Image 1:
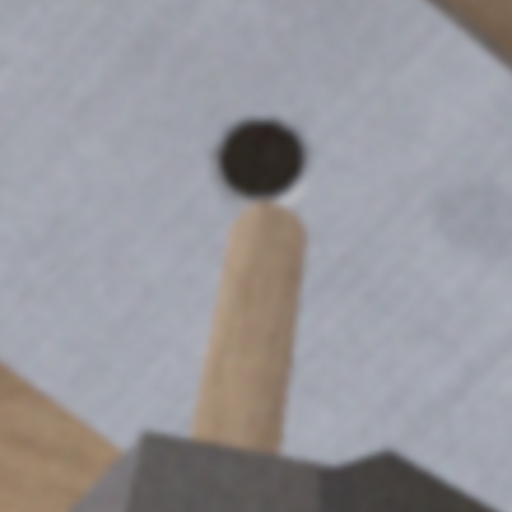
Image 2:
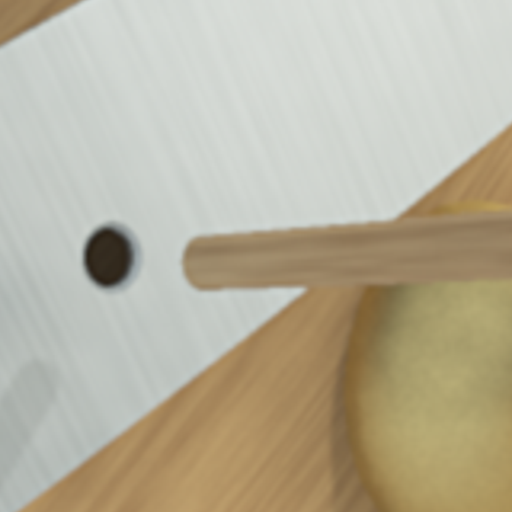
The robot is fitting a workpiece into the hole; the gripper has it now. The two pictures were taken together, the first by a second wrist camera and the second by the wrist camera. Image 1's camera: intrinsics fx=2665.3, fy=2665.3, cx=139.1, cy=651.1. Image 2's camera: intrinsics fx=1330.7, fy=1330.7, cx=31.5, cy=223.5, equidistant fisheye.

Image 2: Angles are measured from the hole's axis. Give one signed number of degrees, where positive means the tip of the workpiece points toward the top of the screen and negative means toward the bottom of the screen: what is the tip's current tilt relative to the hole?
-3
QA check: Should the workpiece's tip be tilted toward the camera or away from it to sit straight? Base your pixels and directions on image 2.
The tip should be tilted 5° away from the camera.
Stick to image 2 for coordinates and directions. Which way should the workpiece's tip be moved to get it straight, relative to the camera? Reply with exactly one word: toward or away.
away
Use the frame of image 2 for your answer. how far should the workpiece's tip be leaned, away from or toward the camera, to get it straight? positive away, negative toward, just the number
+5°
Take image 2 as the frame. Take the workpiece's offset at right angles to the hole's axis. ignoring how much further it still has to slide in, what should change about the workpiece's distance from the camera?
make it closer
